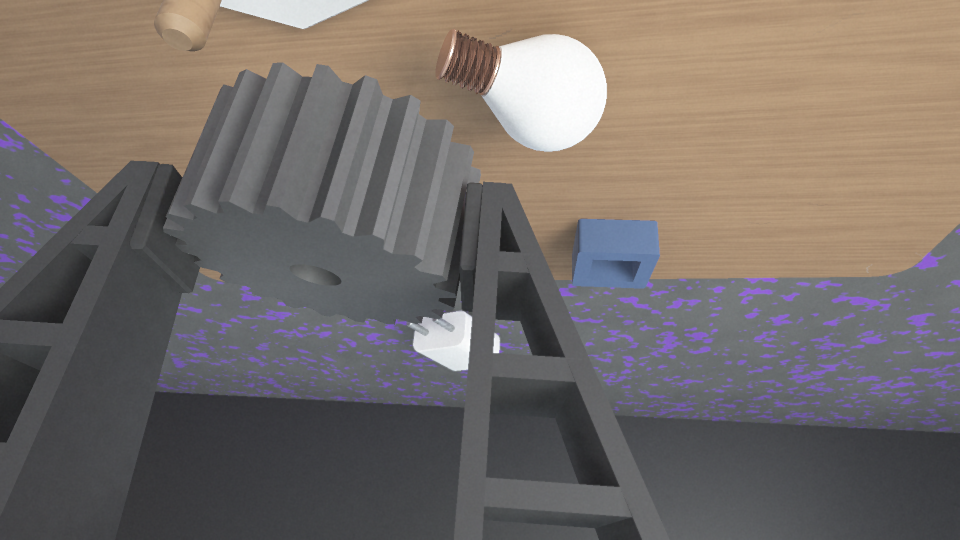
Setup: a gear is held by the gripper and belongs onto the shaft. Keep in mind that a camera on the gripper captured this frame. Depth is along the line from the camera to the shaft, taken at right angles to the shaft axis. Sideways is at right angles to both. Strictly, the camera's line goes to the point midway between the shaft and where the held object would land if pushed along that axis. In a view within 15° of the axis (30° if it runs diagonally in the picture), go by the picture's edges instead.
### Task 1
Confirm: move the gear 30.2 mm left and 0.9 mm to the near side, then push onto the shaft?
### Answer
Not yet. Swing the gear's tail end 4° right and 6° to the near side, pivoting on its leading end. Then make that move, and slide it straight on.
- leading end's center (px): [351, 156]
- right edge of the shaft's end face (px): [192, 45]
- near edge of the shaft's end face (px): [178, 30]
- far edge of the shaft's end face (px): [176, 49]
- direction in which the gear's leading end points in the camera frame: [0.17, -0.91, 0.38]
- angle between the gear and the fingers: 7°
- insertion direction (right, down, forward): [0.07, -0.89, 0.44]
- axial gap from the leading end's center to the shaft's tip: 9.7 mm
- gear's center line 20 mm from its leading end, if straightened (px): [330, 260]
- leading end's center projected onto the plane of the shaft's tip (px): [360, 112]
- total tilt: 7°
